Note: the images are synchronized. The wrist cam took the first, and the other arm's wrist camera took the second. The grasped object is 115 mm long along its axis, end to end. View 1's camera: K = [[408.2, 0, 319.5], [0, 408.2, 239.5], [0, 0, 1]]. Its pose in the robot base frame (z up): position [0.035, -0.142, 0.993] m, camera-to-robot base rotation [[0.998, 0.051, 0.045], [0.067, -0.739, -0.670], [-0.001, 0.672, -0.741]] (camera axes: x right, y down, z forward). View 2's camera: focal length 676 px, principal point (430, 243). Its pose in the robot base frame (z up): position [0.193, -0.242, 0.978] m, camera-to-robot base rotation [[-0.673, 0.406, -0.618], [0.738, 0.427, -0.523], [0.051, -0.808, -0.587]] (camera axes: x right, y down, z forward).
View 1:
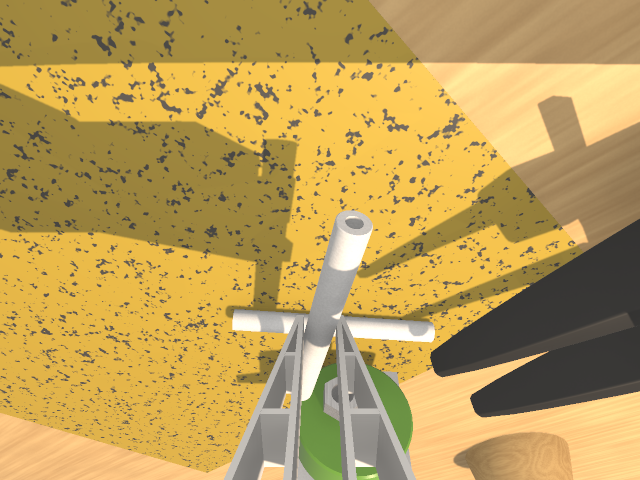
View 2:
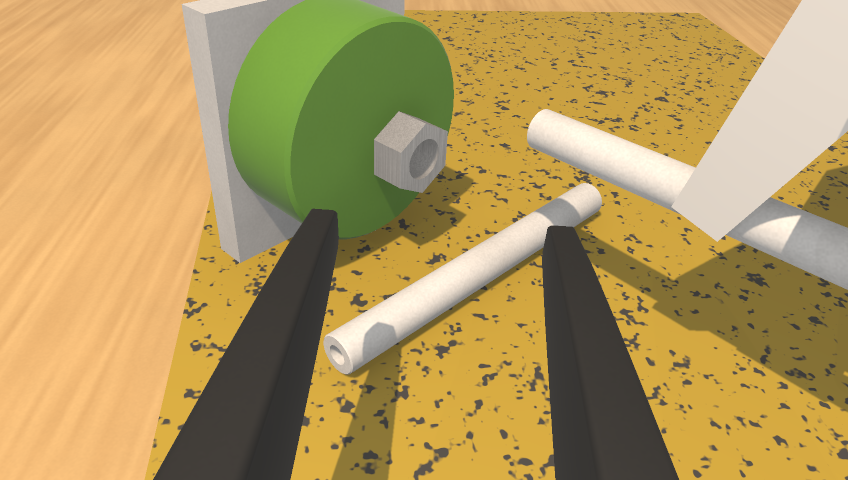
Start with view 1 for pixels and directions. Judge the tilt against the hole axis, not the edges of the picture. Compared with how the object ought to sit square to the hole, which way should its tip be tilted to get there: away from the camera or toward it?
Toward it
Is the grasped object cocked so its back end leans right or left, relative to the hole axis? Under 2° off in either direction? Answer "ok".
right
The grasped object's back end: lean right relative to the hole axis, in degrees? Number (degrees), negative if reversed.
7
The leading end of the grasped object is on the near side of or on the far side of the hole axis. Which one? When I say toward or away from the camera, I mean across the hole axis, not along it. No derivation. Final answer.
near side
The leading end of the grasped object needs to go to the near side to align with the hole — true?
no
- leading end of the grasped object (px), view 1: (300, 389)
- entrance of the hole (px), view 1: (342, 393)
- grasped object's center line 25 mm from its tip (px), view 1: (308, 365)
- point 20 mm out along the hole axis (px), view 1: (346, 374)
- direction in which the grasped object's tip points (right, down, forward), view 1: [-0.17, 0.70, 0.70]
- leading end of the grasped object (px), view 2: (540, 128)
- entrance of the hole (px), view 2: (424, 159)
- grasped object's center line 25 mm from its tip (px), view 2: (612, 159)
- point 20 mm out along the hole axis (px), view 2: (477, 185)
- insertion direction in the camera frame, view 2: [-0.74, -0.43, 0.52]
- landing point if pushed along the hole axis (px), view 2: (478, 103)
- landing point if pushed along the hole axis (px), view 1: (299, 410)
